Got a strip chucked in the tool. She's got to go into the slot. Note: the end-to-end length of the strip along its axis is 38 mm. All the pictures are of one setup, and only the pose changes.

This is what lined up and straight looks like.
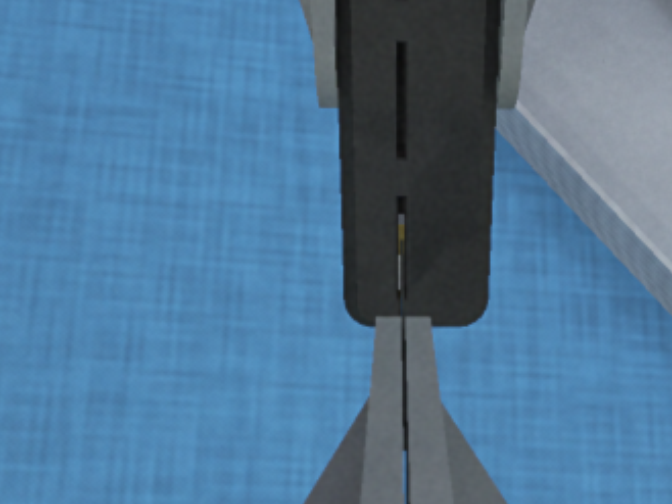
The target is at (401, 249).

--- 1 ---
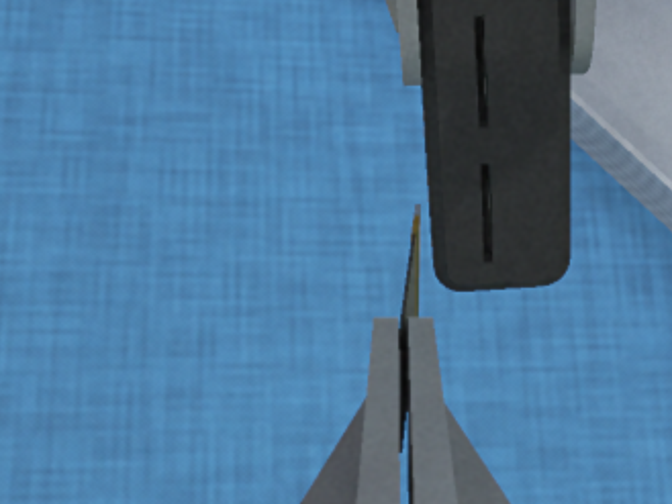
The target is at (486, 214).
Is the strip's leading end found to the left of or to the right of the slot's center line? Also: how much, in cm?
1.13 cm left
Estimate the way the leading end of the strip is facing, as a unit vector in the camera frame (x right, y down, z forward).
[0.05, -0.52, 0.85]

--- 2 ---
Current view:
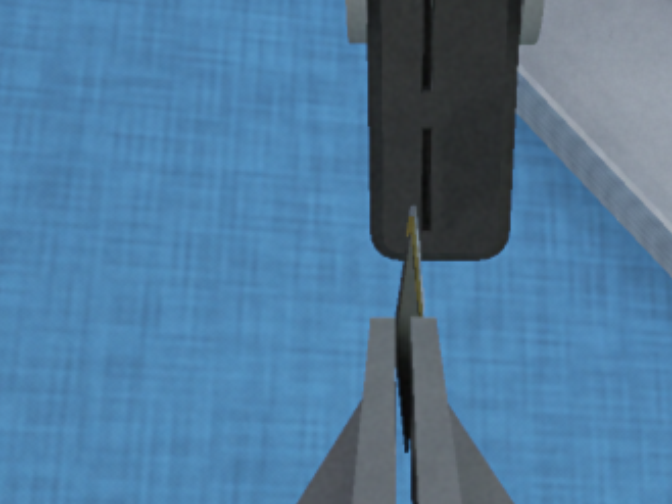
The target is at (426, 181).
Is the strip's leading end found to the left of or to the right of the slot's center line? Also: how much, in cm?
0.21 cm left
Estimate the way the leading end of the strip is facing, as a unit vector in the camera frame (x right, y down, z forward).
[0.04, -0.51, 0.86]

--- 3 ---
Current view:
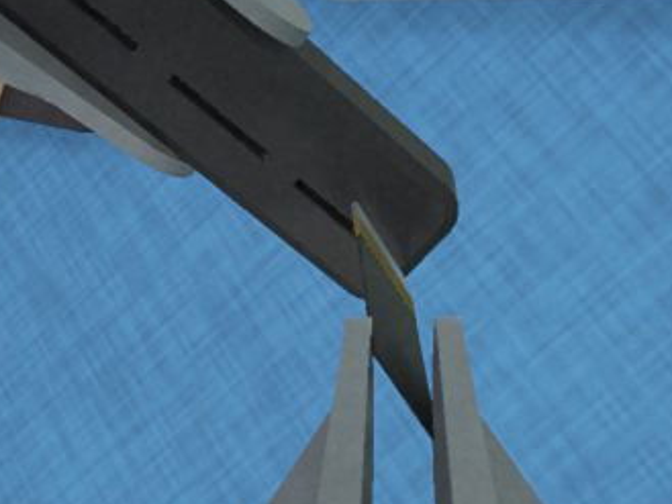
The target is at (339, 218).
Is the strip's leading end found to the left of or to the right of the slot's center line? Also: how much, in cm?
0.64 cm right
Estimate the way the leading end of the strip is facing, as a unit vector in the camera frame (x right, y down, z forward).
[-0.11, -0.57, 0.81]

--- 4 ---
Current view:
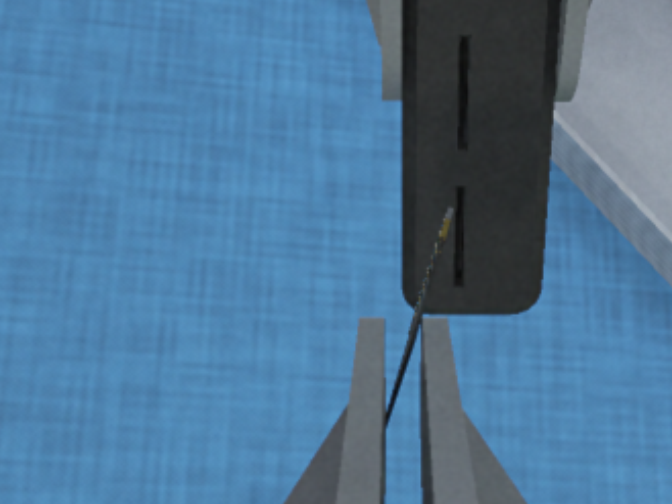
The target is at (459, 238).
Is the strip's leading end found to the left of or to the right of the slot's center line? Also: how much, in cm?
0.40 cm left
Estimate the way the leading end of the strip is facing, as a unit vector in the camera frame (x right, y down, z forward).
[0.13, -0.52, 0.85]
